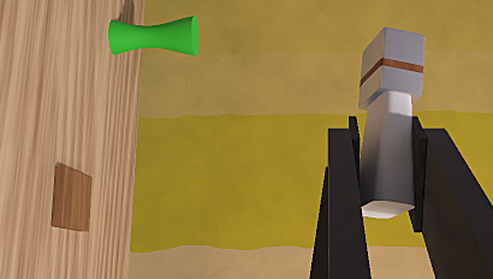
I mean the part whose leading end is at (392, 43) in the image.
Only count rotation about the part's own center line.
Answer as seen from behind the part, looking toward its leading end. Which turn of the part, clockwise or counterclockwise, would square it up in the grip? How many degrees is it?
Counterclockwise, 16°

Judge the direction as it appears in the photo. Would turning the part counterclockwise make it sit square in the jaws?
Yes
